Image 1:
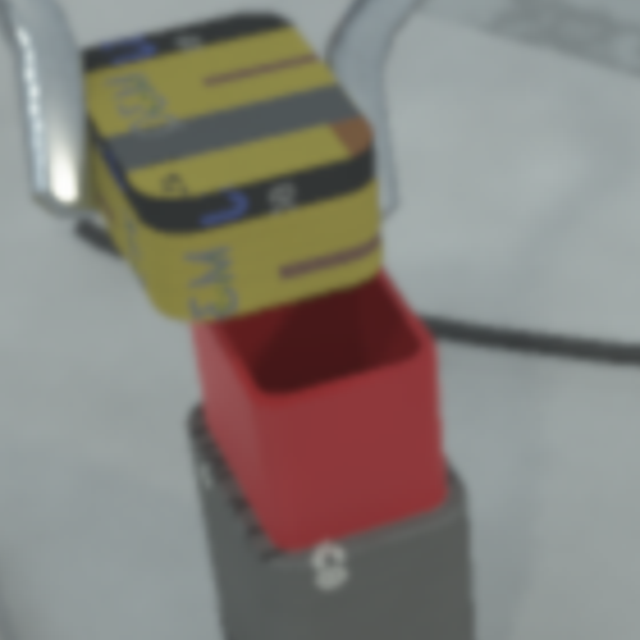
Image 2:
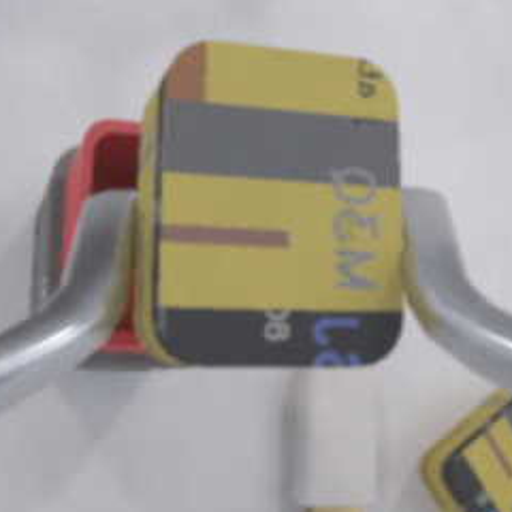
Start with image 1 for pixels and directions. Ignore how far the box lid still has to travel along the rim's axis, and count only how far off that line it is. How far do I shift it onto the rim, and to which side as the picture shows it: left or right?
7.4 mm to the right
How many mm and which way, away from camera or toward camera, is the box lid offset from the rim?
1.1 mm toward the camera.
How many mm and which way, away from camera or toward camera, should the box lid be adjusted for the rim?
1.1 mm away from the camera.
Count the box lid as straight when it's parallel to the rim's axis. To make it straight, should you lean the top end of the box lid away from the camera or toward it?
toward
